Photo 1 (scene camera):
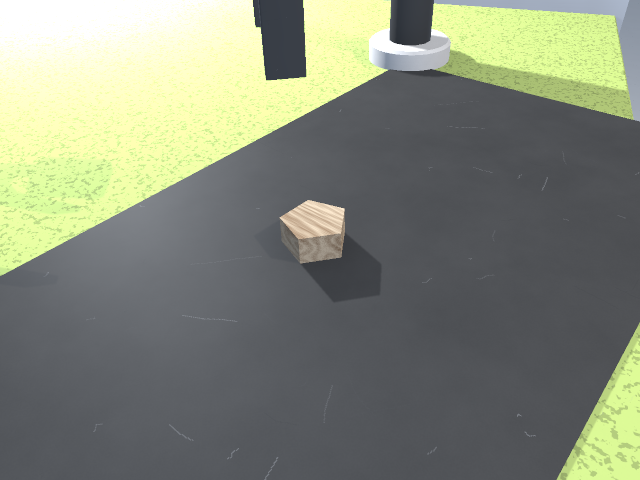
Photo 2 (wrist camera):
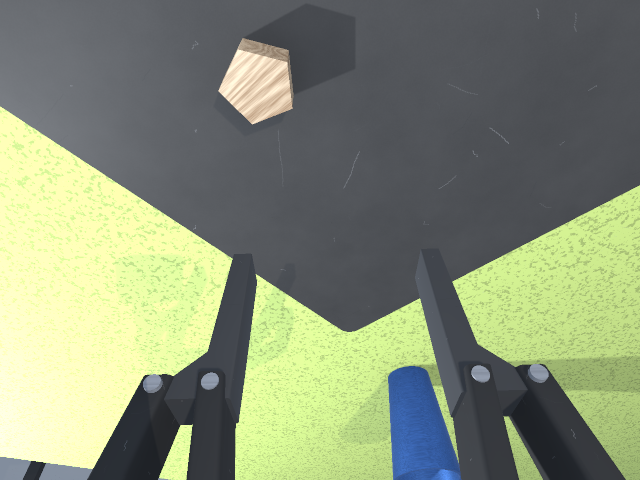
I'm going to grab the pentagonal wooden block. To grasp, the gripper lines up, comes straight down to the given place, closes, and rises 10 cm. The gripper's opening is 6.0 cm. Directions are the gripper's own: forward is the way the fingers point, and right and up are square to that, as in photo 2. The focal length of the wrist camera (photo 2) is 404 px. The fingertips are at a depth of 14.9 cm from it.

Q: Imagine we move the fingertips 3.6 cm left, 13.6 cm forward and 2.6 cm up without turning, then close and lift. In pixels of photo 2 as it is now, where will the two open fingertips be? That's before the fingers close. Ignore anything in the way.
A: (209, 65) and (314, 62)

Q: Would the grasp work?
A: Yes
